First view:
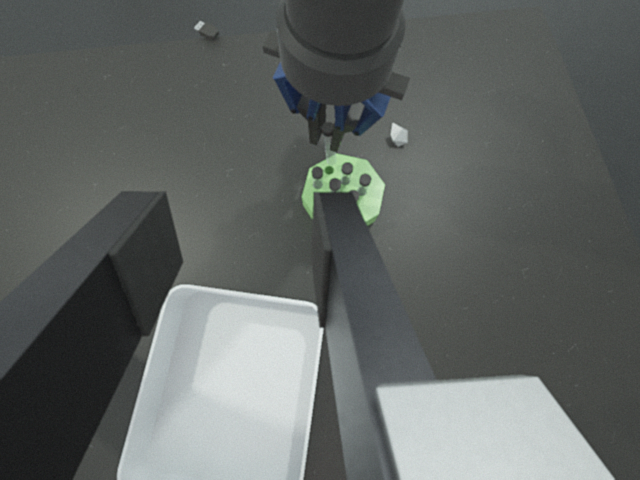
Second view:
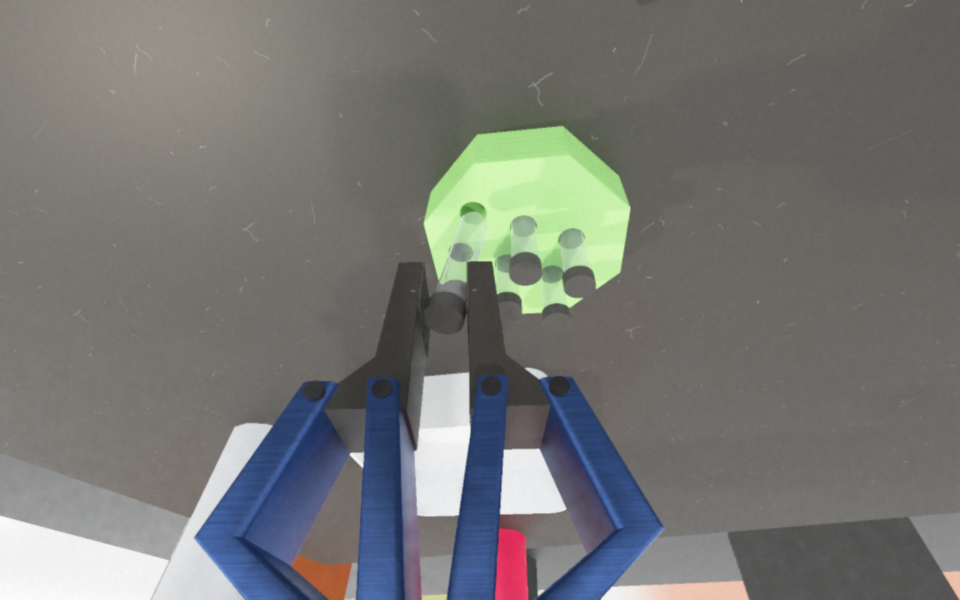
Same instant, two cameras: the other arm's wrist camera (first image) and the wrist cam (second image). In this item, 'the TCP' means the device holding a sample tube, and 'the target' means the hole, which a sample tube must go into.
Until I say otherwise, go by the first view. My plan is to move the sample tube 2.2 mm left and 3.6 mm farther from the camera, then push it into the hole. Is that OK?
Not yet. That move goes the wrong way. Tilt the sample tube's back end 6° right and 5° closer to the camera, pivoting on its tip. Move the sample tube 2.2 mm left and 3.6 mm closer to the camera. Then slide it straight in.
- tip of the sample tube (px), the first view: (331, 161)
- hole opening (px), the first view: (329, 170)
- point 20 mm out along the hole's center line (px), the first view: (329, 160)
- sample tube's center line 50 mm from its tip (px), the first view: (328, 129)
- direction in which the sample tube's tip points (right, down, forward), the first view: [0.10, 0.35, 0.93]
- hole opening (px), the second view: (473, 213)
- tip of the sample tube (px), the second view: (474, 222)
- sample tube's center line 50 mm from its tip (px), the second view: (445, 313)
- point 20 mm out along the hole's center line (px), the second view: (470, 244)
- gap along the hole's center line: 12.0 mm
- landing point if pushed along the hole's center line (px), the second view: (475, 204)
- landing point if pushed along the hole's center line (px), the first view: (331, 167)

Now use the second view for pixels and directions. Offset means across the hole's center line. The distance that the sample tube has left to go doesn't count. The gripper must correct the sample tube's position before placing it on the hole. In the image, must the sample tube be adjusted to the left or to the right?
To the left

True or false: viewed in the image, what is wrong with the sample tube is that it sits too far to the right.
True

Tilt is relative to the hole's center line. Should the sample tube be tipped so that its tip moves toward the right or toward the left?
Its tip should move toward the left.
